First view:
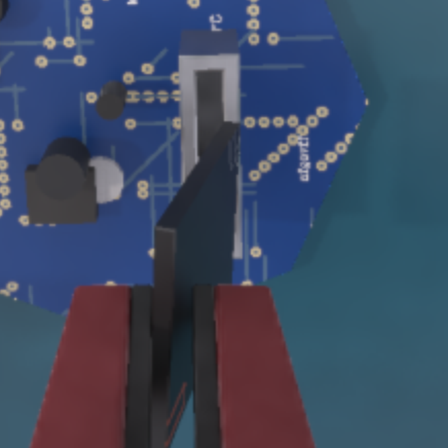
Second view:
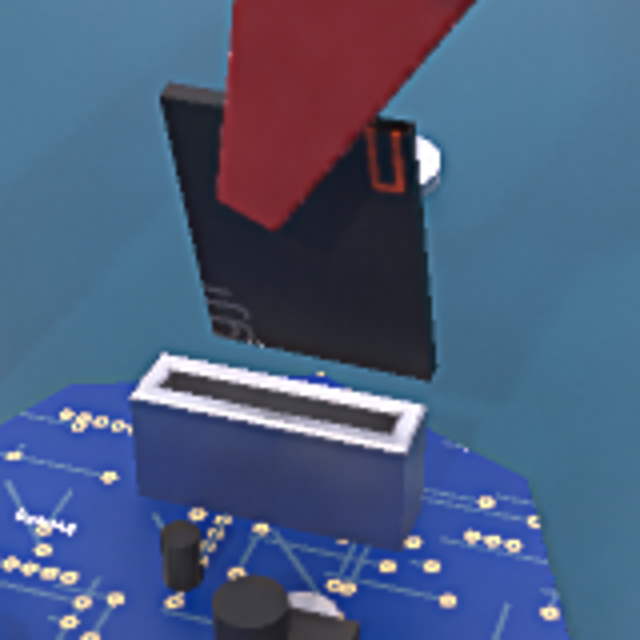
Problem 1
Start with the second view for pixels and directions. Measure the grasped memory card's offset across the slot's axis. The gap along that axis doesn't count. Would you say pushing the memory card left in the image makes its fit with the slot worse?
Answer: No
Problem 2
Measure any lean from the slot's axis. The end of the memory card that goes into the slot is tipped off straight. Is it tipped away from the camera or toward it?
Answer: away
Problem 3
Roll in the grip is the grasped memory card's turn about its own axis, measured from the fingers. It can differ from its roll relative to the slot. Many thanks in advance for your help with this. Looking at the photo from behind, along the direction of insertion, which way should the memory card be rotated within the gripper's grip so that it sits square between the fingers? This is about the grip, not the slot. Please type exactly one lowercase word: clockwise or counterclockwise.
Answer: counterclockwise
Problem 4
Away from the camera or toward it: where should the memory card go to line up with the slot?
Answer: Toward it
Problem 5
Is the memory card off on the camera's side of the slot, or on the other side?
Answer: the other side
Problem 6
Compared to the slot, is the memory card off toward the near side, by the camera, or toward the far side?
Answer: Toward the far side, 0.6 mm.
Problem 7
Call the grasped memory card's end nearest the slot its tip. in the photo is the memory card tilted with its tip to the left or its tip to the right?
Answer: right
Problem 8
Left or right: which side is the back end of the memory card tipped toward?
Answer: Left
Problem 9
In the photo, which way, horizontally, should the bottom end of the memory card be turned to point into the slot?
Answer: Left
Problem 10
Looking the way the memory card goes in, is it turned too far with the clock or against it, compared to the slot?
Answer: With it
